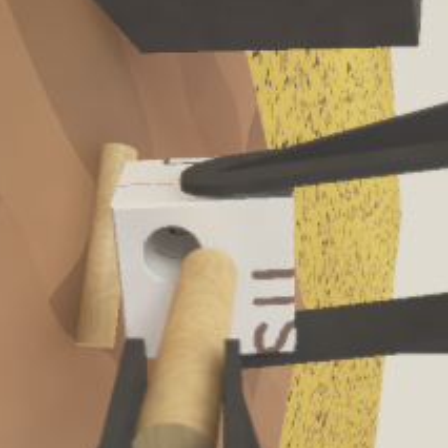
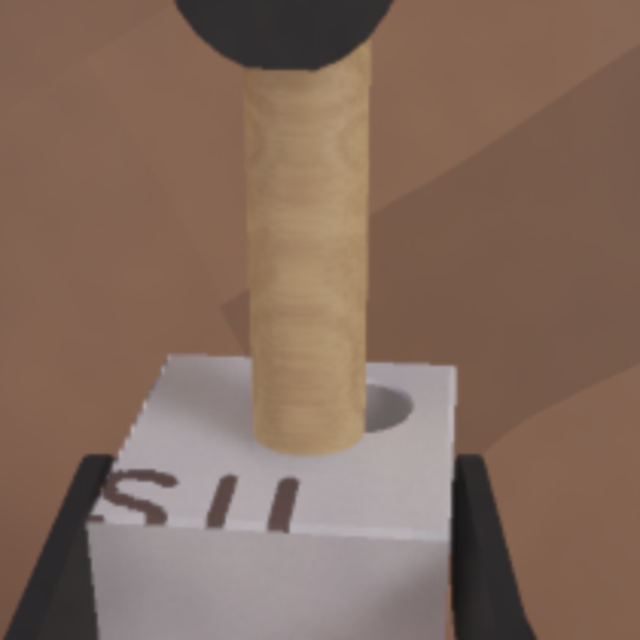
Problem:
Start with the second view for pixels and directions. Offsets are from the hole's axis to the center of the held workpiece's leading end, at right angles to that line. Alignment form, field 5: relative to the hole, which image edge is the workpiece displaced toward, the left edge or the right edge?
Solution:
Left edge
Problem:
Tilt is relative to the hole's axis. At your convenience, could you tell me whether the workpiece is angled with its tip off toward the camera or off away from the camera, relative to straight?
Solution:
Toward
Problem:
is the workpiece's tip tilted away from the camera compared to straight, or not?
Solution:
no
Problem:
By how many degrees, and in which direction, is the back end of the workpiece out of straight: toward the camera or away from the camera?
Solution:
4°, away from the camera
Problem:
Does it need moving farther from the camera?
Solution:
Yes.
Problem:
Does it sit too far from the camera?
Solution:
No.
